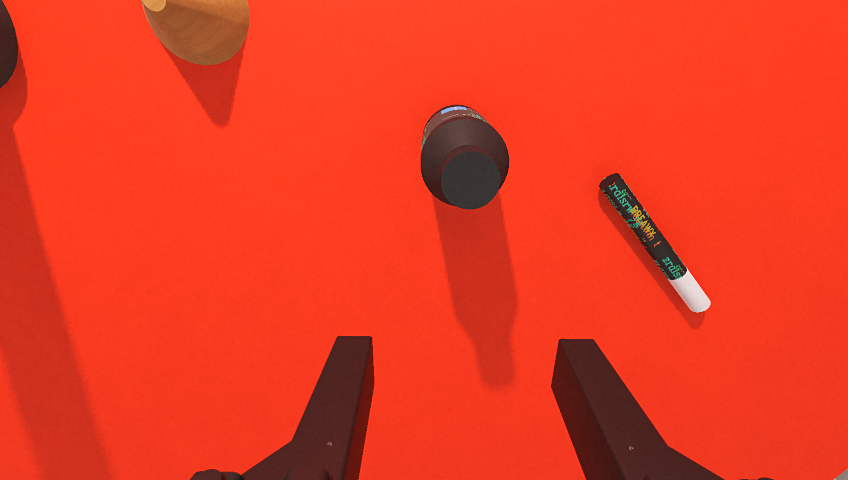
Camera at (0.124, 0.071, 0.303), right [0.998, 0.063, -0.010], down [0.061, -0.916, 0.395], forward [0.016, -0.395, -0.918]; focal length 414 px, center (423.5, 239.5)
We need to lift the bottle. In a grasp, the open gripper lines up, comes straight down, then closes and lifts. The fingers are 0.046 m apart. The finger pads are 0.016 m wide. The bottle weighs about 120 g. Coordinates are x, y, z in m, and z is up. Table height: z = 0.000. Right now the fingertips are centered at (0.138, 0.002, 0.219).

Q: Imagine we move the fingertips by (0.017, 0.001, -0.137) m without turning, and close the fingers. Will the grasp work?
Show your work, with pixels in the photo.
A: Open fingertips: (433, 198) and (516, 199)
Their height above the table: 0.082 m
Way in: a finger hits the bottle at (433, 186).
Answer: No

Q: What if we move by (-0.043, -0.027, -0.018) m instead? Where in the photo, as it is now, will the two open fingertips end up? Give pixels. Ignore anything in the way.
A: (243, 383) and (388, 385)

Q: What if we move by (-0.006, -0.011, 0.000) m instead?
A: (351, 395) and (524, 397)

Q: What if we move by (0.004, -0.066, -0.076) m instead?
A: (399, 365) and (493, 366)
